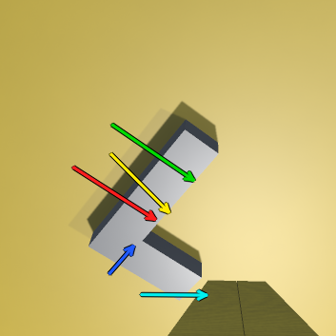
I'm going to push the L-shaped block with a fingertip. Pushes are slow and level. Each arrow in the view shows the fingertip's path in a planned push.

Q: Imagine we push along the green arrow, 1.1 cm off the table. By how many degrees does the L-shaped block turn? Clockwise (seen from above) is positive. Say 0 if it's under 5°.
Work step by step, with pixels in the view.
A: The push goes from (112, 124) to (193, 179).
In the view, it goes mostly right.
The center of mass is at (155, 218).
The push's line passes above the center of mass.
Pushing right, above the center of mass, turns it clockwise.
Answer: 28
